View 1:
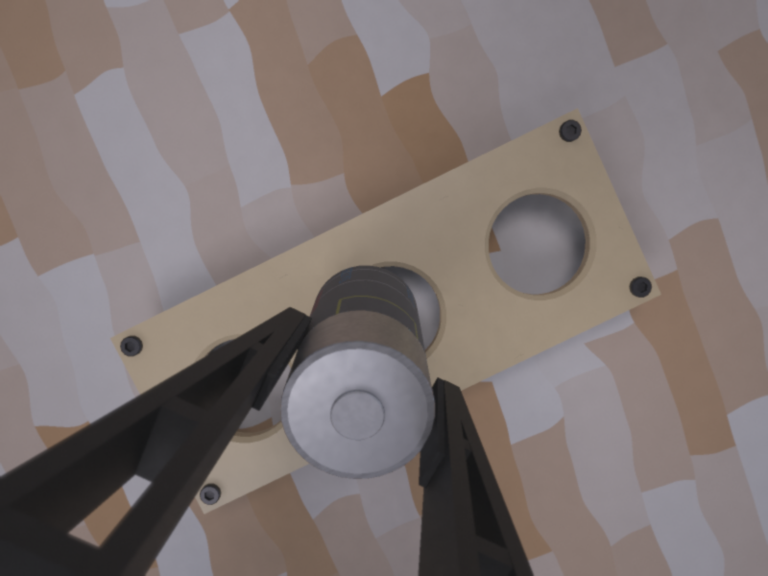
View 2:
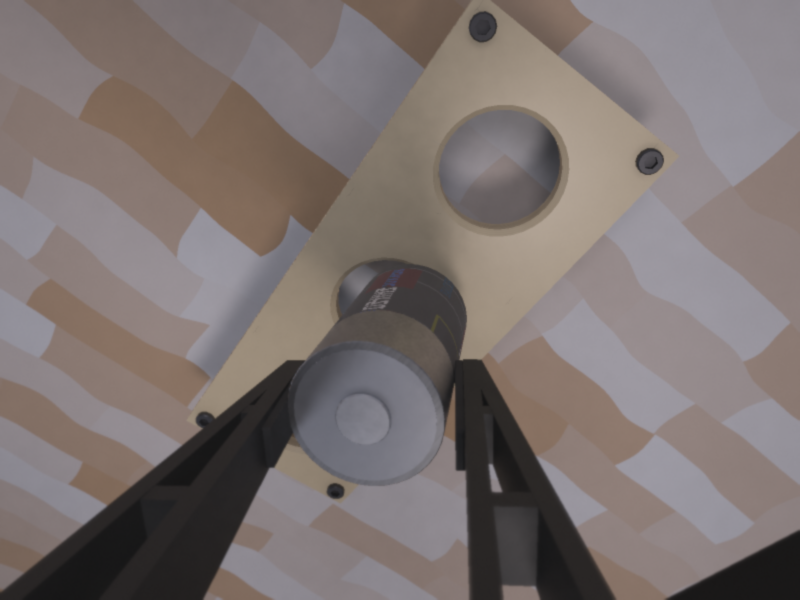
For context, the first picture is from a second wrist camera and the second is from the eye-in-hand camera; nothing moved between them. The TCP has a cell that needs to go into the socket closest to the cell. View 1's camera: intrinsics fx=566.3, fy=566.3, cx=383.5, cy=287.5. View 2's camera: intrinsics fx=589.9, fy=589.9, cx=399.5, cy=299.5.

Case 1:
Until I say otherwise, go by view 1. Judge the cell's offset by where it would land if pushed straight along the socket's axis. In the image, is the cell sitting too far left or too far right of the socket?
Left
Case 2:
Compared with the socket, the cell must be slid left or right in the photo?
Right
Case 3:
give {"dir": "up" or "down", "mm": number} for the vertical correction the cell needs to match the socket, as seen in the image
{"dir": "down", "mm": 1.6}
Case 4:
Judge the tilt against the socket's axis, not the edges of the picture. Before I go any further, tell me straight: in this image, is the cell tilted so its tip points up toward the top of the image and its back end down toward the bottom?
Yes
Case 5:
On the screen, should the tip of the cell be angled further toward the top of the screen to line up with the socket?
No
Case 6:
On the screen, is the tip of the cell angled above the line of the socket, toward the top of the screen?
Yes
